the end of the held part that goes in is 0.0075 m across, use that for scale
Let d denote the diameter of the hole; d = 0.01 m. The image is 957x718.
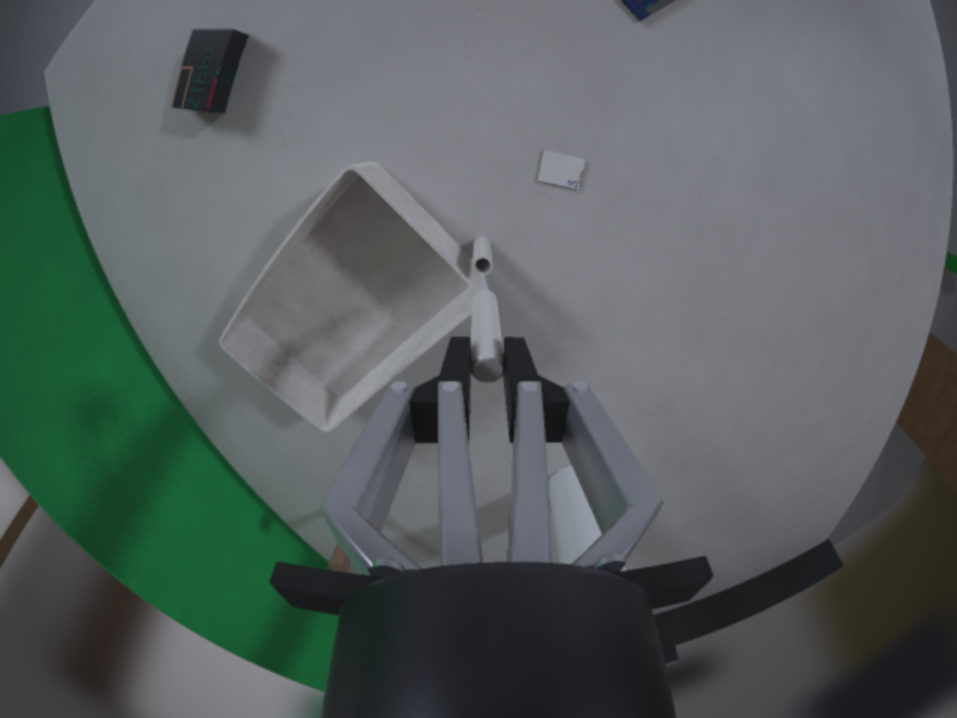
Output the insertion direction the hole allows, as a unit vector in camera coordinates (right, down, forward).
[0.00, -0.53, 0.85]
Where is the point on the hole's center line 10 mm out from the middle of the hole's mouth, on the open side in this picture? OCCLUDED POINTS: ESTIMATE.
(482, 270)
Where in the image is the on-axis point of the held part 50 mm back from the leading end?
(484, 306)
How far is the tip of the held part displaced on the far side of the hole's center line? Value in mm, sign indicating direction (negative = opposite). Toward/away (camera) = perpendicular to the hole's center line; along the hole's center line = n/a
+0.8
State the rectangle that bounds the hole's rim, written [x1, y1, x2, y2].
[474, 258, 490, 273]
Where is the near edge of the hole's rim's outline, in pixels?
(482, 258)
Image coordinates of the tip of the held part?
(482, 273)
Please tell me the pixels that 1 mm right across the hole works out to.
1.6
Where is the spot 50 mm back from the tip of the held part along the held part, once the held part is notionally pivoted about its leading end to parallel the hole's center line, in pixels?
(484, 306)
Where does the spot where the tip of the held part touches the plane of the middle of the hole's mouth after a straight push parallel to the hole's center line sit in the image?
(482, 266)
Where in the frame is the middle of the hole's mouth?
(482, 265)
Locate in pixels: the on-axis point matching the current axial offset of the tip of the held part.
(483, 271)
